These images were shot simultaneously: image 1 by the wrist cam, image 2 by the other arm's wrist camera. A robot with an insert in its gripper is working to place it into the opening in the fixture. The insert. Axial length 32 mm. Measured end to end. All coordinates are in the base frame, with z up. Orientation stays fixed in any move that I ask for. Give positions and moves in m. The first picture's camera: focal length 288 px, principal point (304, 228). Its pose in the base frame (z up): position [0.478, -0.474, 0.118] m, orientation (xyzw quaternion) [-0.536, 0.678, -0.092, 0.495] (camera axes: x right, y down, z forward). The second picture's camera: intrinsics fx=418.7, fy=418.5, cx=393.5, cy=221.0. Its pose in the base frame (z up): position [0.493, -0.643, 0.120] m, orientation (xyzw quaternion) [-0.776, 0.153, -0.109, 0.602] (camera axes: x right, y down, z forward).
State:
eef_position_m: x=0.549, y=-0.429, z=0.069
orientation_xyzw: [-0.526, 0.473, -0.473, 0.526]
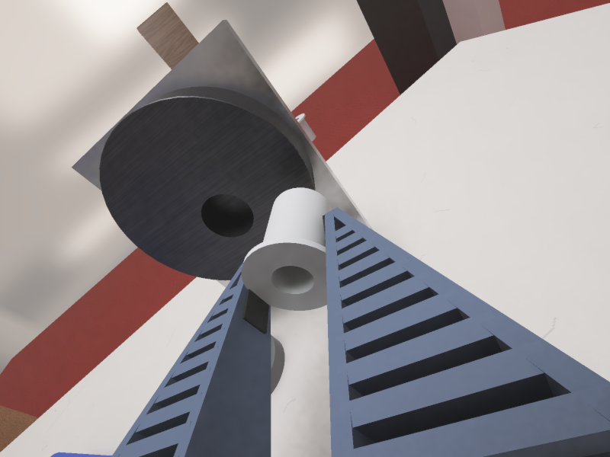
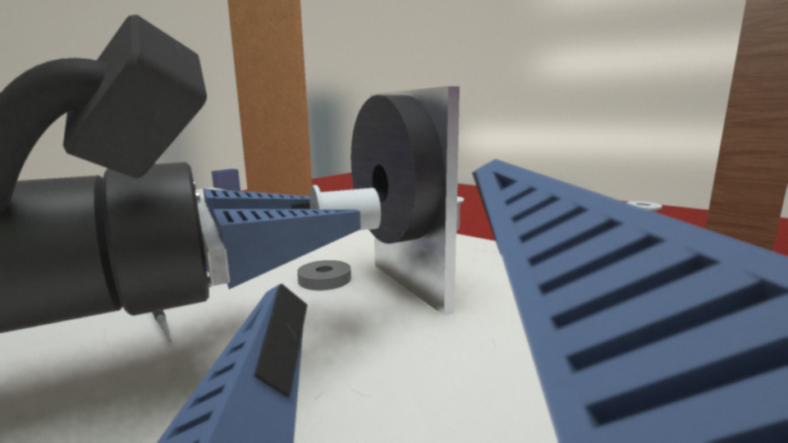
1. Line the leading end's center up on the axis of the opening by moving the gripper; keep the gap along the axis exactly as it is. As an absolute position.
x=0.545, y=-0.392, z=0.076

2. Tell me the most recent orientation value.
[-0.526, 0.473, -0.473, 0.526]
